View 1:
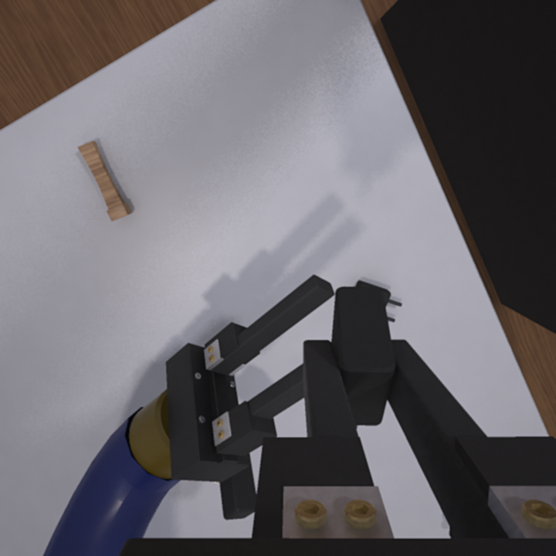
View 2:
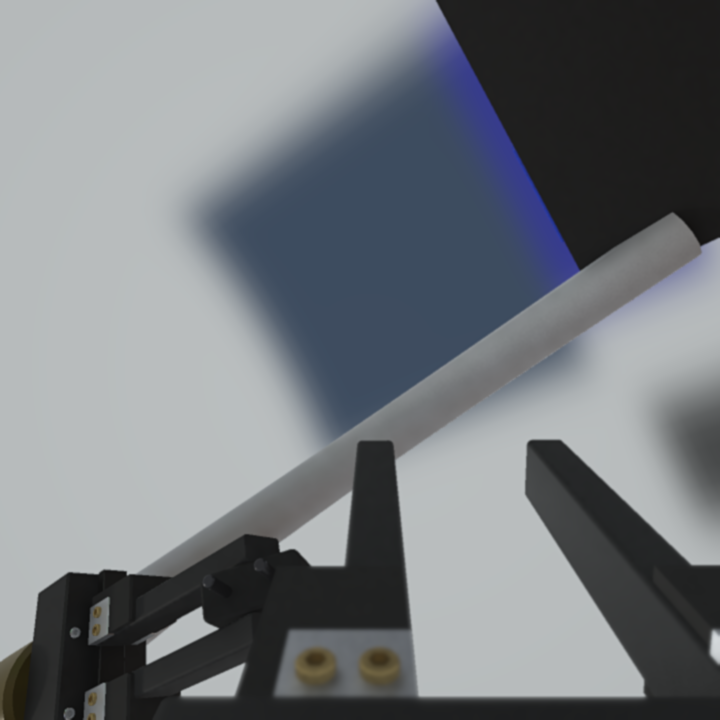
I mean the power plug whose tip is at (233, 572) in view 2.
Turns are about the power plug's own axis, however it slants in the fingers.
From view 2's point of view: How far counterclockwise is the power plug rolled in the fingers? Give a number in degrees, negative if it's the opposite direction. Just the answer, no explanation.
2
